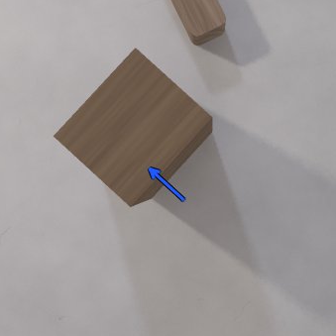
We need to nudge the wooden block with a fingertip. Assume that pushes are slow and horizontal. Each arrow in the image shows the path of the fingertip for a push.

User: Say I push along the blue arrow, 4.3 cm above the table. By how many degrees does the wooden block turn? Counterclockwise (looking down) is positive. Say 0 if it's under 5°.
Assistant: -6
